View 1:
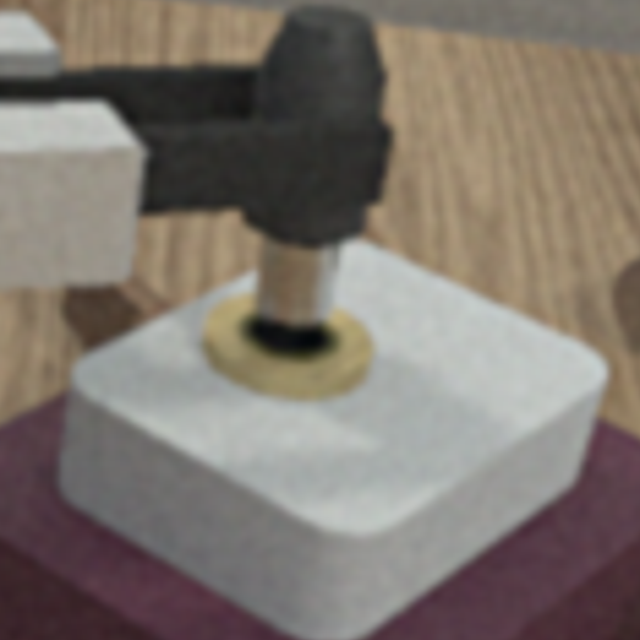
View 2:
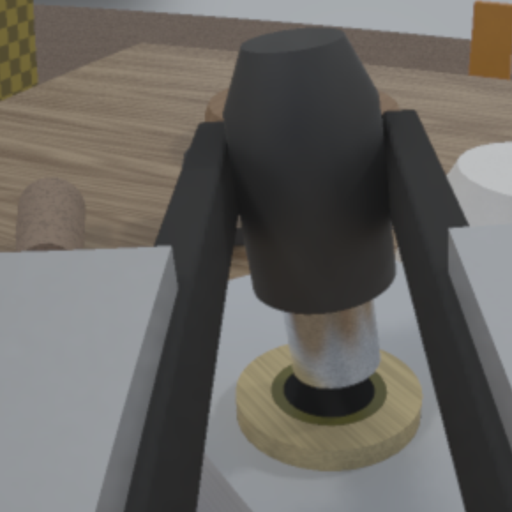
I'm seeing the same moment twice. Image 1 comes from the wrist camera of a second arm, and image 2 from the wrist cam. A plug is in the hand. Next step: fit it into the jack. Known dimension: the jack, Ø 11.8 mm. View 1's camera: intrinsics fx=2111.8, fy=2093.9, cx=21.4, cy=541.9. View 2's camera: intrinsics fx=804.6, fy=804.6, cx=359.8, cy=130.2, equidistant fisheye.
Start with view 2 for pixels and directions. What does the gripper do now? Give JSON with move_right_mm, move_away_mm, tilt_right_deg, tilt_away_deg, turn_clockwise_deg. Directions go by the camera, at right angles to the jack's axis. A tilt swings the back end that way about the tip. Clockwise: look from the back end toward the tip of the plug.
{"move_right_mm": -1.0, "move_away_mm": 0.7, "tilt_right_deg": 8, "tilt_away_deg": 1, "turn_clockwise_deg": 0}
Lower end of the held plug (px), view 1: (291, 317)
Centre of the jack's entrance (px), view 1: (289, 334)
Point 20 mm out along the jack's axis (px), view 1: (314, 208)
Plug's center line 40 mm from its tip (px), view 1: (327, 33)
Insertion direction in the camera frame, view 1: [-0.10, 0.80, 0.60]
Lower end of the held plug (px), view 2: (337, 371)
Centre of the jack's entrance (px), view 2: (329, 389)
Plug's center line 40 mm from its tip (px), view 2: (294, 59)
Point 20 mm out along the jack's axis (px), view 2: (332, 252)
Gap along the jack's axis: 0.34 cm
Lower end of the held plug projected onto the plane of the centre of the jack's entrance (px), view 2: (337, 393)
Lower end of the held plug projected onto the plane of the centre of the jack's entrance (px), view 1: (287, 338)
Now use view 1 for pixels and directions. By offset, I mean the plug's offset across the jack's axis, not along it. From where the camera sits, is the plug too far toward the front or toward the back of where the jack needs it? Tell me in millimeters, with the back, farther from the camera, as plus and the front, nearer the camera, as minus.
-1.2 mm
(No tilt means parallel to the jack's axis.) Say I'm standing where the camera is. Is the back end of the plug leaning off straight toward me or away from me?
Away
